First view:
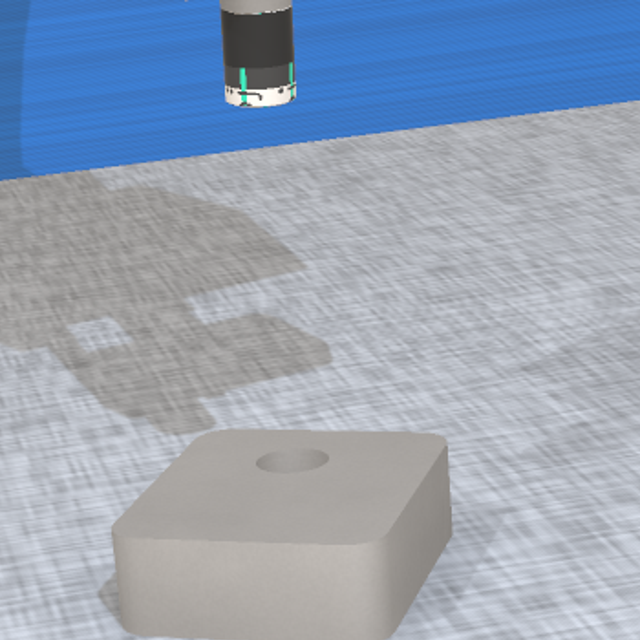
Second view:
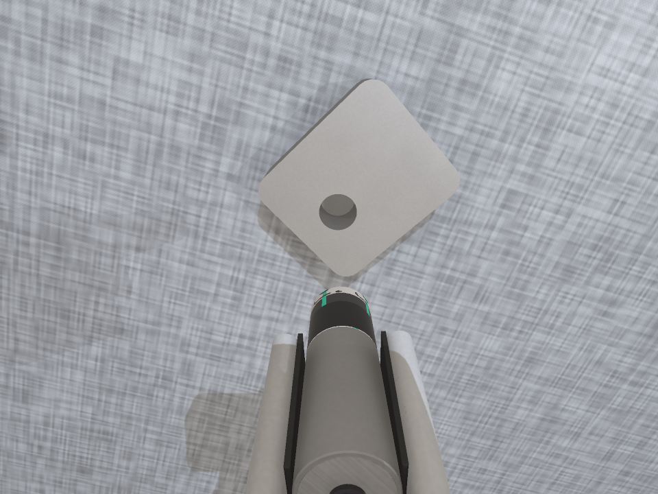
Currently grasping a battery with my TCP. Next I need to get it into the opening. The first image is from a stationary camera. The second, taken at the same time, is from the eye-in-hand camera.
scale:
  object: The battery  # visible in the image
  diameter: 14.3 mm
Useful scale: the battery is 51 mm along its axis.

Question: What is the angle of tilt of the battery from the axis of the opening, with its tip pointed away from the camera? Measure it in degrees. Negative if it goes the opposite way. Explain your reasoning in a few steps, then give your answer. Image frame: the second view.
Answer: Tip at (340,313)
30 mm back along its center line: (343,394)
If it were straight, that would be at (342,403)
The difference has a component of 9.1 px closer to the camera
At about 4.5 px/mm, that's 9.1 / 4.5 = 2.0 mm
Its rear end leans asin(2.0 / 30) = 4° that way, so its tip points farther from the camera
Final answer: +4
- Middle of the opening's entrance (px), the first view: (292,460)
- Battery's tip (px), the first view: (261,99)
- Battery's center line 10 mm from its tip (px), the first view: (258,50)
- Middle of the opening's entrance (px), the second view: (337,212)
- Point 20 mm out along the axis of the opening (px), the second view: (338,229)
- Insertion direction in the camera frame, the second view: [0.00, -0.38, 0.92]
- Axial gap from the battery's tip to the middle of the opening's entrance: 77.2 mm
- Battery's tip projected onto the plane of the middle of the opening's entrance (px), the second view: (338,213)
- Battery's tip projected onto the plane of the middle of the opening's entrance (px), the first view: (291,460)
